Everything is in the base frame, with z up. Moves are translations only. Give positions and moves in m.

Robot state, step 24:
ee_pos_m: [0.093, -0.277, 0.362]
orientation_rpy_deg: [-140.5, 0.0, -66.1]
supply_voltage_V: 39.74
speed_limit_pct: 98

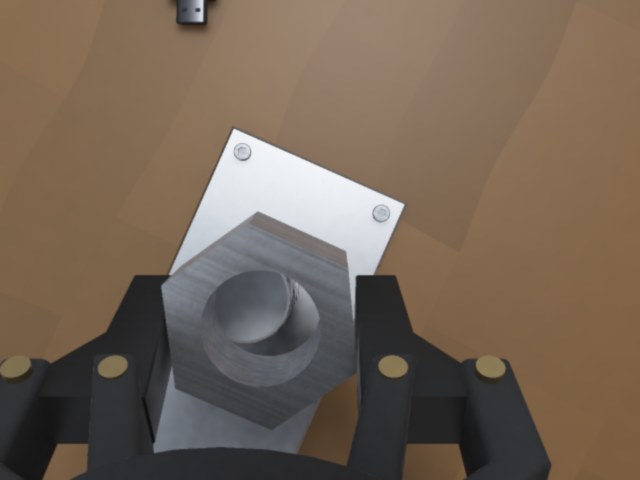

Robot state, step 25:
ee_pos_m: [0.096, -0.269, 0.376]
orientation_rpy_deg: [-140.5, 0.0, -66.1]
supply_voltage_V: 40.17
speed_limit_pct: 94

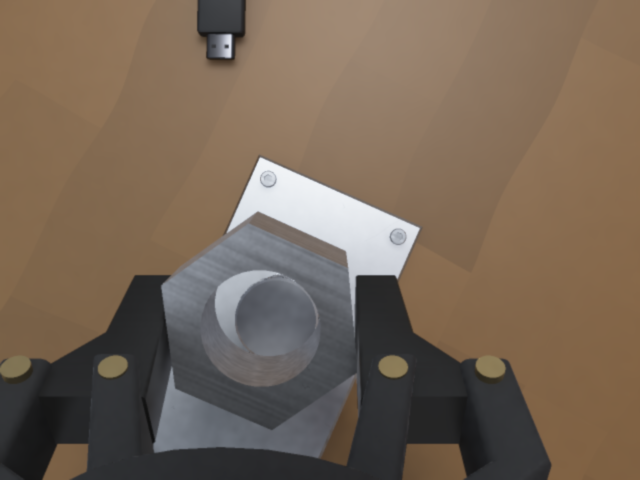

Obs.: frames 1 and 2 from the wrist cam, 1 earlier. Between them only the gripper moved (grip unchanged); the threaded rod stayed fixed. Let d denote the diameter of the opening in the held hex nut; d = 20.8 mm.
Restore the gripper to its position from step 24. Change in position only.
[-0.003, -0.008, -0.014]
